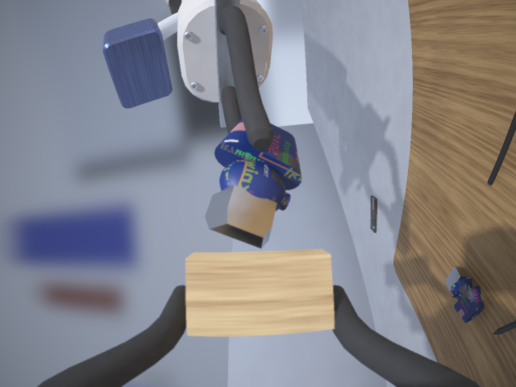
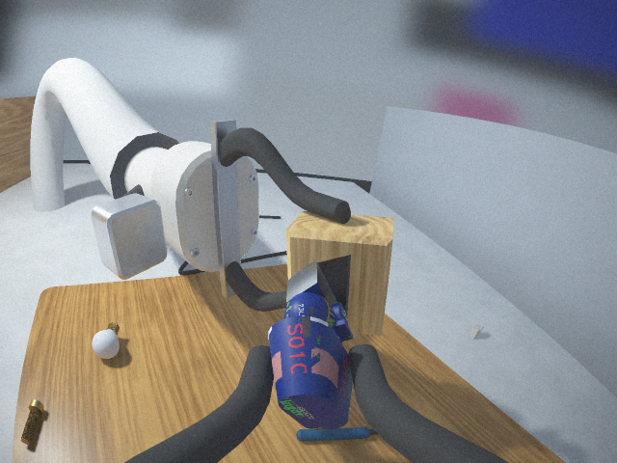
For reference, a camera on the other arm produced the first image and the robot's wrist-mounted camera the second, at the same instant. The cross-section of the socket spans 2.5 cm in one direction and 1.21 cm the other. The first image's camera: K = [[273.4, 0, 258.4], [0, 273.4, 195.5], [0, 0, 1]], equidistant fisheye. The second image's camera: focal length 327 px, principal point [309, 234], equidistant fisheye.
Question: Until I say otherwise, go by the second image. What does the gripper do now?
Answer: Tilt the gripped fitting's tail end 18.2° to the left and 9.5° nearer to the camera, pivoting on its tip. Turn it 19.6° clockwise, as seen from its tail end. Move the gripped fitting 6 mm to the right and 3 mm further from the camera. Then slide it straight in.
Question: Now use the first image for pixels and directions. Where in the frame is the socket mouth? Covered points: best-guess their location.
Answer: [255, 255]
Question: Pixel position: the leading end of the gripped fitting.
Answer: [240, 235]
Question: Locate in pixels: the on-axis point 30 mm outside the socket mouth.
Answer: [253, 171]
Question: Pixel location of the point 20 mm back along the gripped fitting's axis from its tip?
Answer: [253, 184]
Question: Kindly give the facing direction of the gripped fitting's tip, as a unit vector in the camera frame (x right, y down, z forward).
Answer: [-0.20, 0.82, -0.53]
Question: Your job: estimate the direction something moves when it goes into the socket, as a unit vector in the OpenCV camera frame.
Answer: [0.03, 0.95, -0.30]
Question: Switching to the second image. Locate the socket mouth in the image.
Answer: [329, 288]
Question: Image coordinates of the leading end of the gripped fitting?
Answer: [313, 283]
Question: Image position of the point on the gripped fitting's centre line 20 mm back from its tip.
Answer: [314, 331]
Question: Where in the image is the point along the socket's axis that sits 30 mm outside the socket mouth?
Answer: [307, 341]
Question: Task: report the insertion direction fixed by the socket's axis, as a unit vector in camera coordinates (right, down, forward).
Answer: [0.25, -0.36, 0.90]
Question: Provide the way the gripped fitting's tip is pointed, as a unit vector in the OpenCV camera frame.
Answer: [0.00, -0.59, 0.80]
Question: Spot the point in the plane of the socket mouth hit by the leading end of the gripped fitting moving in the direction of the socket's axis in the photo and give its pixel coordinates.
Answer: [317, 274]
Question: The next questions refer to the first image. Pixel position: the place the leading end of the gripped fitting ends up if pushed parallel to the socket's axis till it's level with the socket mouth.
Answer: [240, 255]
